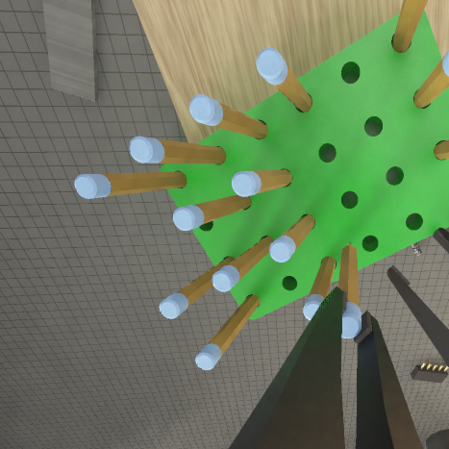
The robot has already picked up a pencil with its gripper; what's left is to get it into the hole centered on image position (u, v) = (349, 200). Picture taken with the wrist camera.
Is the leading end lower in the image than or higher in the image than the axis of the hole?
lower
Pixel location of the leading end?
[349, 243]
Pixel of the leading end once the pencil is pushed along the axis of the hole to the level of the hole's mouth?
[350, 239]
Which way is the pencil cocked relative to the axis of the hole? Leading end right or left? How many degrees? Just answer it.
left, 1°
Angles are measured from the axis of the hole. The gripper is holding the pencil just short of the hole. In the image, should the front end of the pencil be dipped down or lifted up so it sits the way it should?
down
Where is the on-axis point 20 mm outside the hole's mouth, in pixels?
[348, 202]
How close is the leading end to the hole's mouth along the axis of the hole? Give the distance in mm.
Can't tell exactly from nearly end-on: probably 5 to 31 mm. A look from the side would help.
